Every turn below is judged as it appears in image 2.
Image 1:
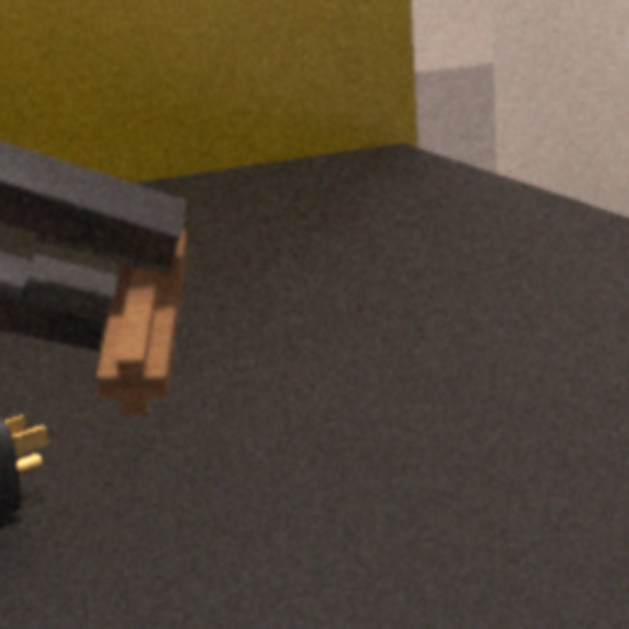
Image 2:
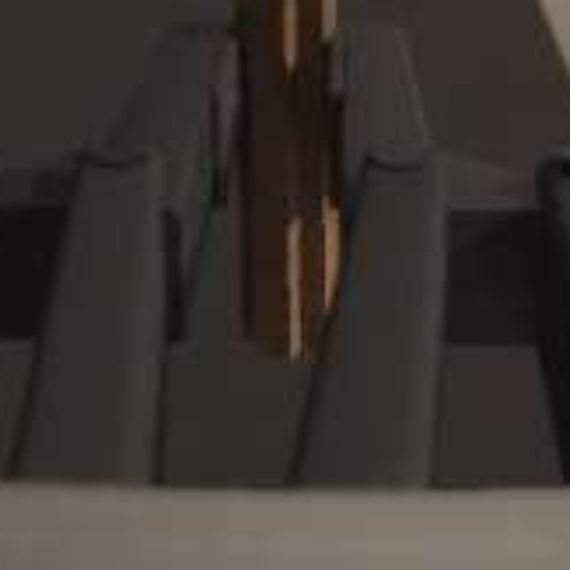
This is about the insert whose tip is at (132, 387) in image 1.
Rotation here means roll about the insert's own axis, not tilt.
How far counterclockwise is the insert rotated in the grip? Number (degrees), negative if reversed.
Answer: -19
